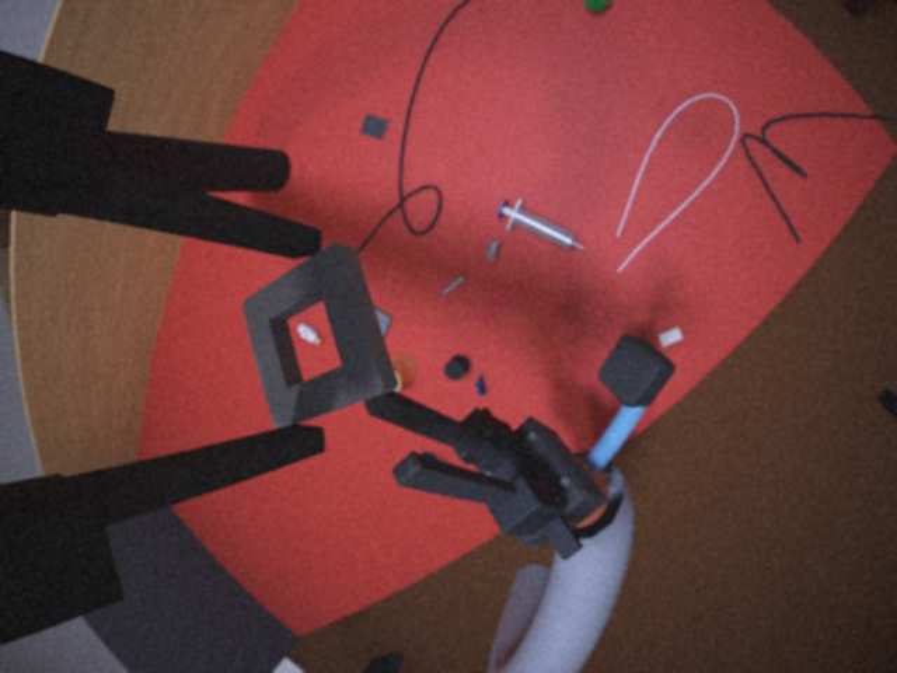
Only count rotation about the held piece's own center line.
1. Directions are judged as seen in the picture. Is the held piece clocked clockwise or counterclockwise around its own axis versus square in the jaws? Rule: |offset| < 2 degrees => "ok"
counterclockwise

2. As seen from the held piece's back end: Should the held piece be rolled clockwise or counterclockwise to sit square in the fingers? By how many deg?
19 degrees clockwise
